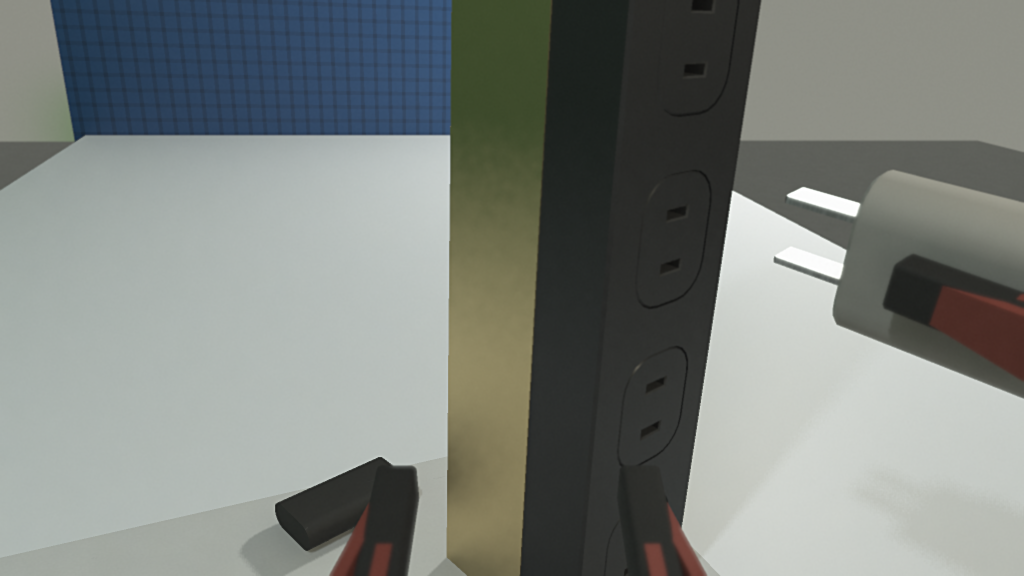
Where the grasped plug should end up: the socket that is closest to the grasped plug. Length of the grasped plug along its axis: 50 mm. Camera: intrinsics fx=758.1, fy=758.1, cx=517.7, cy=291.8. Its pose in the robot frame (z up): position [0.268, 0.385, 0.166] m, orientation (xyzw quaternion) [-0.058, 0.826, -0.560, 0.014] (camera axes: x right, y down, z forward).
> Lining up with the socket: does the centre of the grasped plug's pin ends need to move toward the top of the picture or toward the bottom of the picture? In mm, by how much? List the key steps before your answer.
Tip at [786, 225], socket at [674, 240]
Gap along the axis ≈ 26.1 mm
Pushed straight in, it lands at [679, 196]
Its miss has a component of 43.8 px toward the top of the picture
Scale that way ≈ 4.53 px/mm
Offset = 43.8 / 4.53 = 9.7 mm
Answer: 9.7 mm down
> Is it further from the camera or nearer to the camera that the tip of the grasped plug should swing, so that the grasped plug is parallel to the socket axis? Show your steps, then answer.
If it were straight, the grasped plug would be seen about 64° from end-on
It's seen about 68° from end-on
Its tail end leans 68 - 64 = 4° further from the camera, so its tip points nearer to the camera
Answer: further
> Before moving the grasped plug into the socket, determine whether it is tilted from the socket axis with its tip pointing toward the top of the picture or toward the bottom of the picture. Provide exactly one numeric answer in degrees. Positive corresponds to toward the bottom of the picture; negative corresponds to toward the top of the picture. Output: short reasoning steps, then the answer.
Tip at [786, 225]
20 mm back along its center line: [888, 258]
If it were straight, that would be at [887, 252]
The difference has a component of 5.2 px toward the bottom of the picture
At about 5.65 px/mm, that's 5.2 / 5.65 = 0.9 mm
Its tail end leans asin(0.9 / 20) = 3° that way, so its tip points toward the top of the picture
Answer: -3
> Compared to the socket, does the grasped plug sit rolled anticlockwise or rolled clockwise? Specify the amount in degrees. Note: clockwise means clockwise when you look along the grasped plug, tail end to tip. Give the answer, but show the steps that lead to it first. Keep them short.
Across its tip, its midline runs from [779, 257] to [793, 191]
Matched to the socket, that would run from [778, 258] to [795, 190]
So it's rolled about 6° anticlockwise
Answer: 6° anticlockwise
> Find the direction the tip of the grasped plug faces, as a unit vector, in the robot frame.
[0.78, -0.63, 0.07]
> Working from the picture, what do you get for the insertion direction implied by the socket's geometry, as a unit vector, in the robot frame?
[0.74, -0.67, 0.00]
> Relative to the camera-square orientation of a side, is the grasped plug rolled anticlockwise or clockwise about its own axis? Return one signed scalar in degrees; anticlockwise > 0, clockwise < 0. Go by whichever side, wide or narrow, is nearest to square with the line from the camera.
+24
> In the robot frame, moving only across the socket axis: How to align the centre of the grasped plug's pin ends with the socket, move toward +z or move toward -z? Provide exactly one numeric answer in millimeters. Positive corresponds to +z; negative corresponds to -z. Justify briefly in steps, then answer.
Move toward the bottom of the picture ≈ 9.7 mm, along [0.21, 0.24, -0.95]
Move further from the camera ≈ 3.5 mm, along [-0.63, -0.71, -0.32]
z: 9.7 × -0.95 + 3.5 × -0.32 = -10.3 mm
Answer: -10.3
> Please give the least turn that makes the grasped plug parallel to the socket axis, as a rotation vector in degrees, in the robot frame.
[3, 3, -3]
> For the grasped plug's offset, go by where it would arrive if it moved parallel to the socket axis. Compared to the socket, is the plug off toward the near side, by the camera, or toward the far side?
Toward the near side, 3.5 mm.
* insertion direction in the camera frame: [-0.67, -0.30, 0.68]
